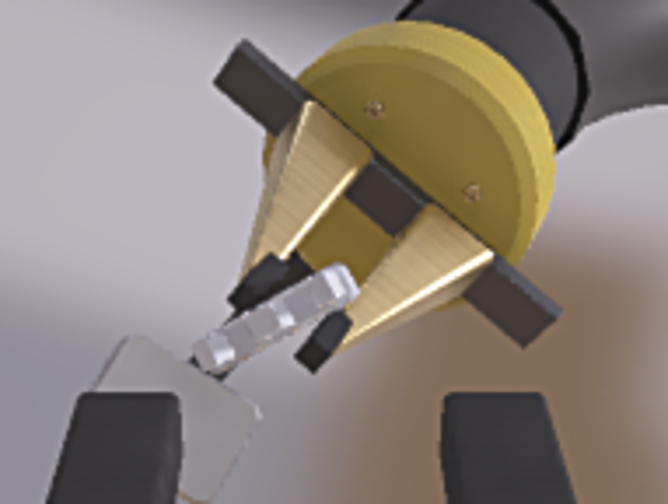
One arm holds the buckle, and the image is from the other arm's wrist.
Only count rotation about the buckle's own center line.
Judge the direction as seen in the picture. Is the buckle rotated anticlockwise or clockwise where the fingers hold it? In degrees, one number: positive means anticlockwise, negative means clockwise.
-21
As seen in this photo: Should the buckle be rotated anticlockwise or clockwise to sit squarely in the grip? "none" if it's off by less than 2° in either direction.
Anticlockwise
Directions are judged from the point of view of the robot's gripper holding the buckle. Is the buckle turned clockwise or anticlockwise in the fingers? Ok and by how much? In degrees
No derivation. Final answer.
21° anticlockwise
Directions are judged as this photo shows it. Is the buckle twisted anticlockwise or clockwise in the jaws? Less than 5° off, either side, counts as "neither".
Clockwise
